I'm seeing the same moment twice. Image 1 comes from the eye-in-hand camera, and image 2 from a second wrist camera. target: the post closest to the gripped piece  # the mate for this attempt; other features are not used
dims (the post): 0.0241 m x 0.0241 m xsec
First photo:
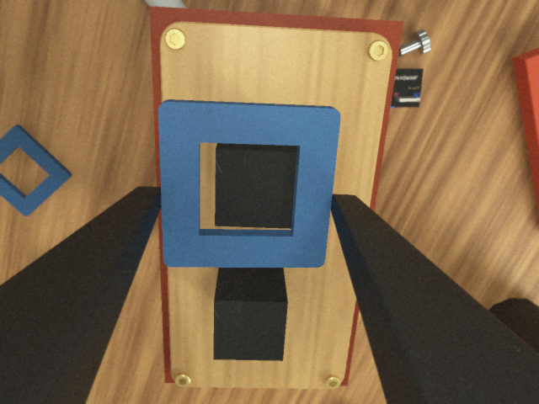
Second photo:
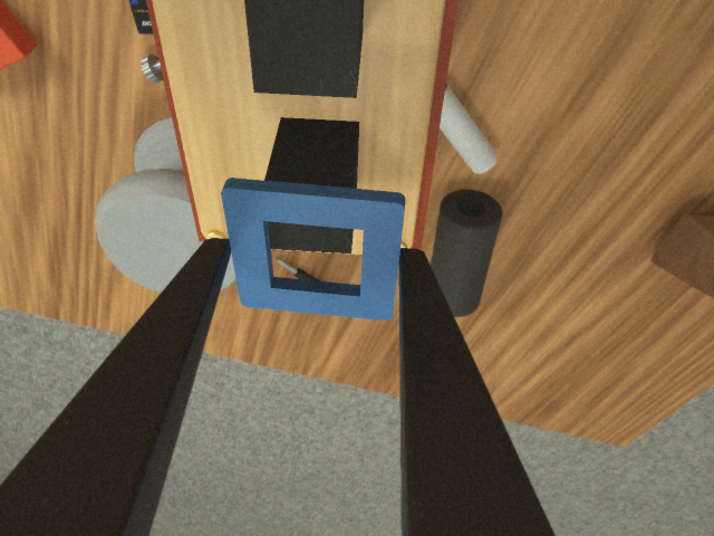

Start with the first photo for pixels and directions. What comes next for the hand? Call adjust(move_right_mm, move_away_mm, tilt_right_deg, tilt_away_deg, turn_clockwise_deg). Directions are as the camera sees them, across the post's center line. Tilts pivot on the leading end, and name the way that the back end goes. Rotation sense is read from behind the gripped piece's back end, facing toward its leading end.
adjust(2.5, 3.9, -3, 1, 0)
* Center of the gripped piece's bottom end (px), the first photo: (247, 186)
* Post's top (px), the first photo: (256, 190)
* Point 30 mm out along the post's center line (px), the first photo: (257, 235)
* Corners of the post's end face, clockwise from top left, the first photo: (215, 148), (300, 152), (294, 228), (214, 226)
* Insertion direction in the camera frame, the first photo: [-0.04, -0.37, 0.93]
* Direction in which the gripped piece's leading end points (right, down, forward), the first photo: [-0.09, -0.36, 0.93]
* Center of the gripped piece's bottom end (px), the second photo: (316, 249)
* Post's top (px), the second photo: (309, 220)
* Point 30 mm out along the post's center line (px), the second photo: (296, 300)
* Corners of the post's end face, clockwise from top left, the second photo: (263, 183), (353, 188), (351, 253), (270, 249)
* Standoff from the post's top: 7.5 mm
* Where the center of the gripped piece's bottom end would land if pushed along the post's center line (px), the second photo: (319, 231)
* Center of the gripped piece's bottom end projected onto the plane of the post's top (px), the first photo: (247, 177)
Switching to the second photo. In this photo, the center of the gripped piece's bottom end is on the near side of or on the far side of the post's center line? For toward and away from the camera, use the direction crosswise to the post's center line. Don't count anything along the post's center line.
Far side
